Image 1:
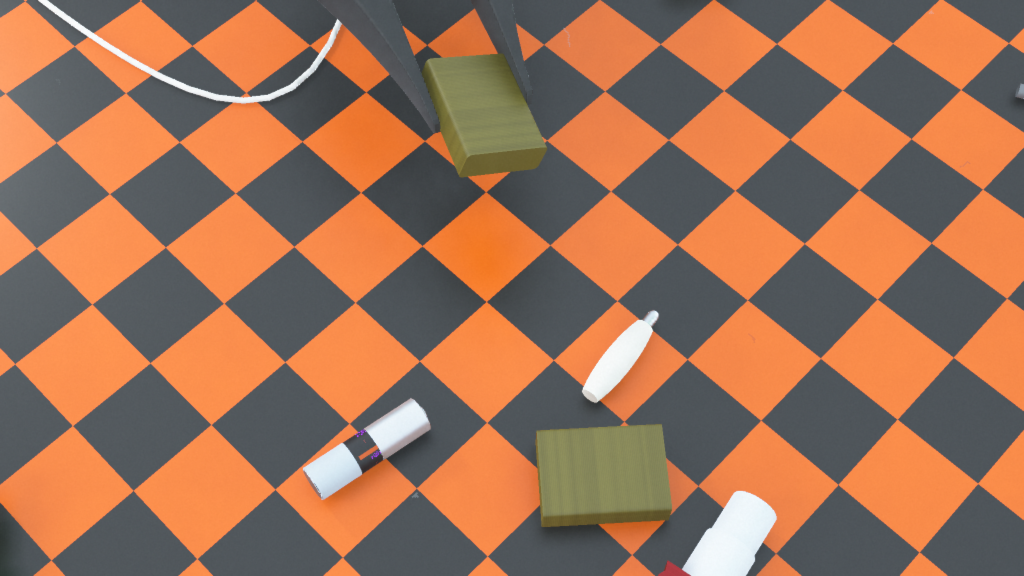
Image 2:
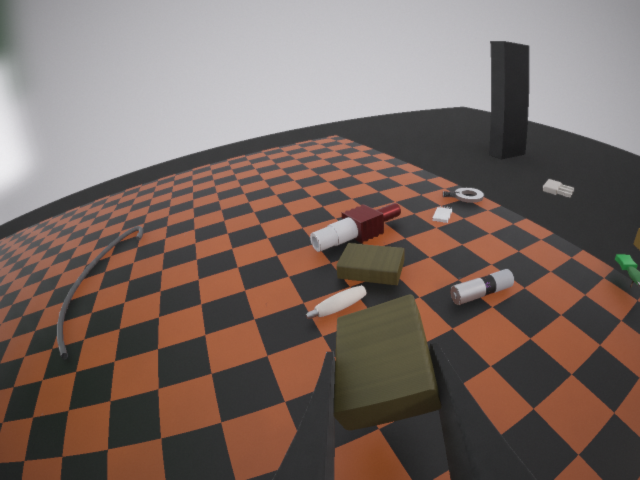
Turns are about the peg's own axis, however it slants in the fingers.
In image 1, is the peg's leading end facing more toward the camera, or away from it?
Toward

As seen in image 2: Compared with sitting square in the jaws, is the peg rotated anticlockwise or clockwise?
Anticlockwise

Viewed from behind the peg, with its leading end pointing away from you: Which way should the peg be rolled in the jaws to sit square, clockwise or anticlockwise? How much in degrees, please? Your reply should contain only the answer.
18.2° clockwise

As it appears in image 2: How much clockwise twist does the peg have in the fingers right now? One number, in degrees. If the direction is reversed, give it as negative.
-18.2
